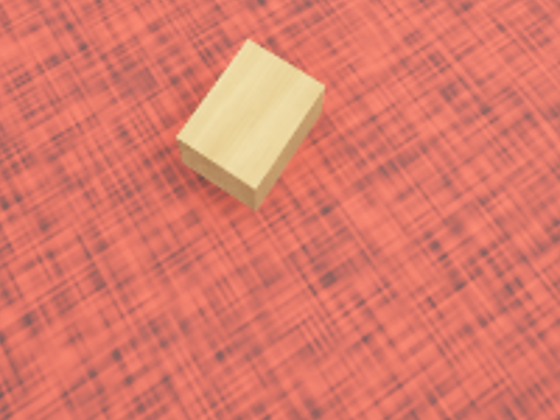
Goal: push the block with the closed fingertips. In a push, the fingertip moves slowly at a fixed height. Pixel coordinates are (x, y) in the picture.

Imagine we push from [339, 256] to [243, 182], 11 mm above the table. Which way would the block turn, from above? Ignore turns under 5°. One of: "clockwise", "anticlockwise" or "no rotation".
clockwise
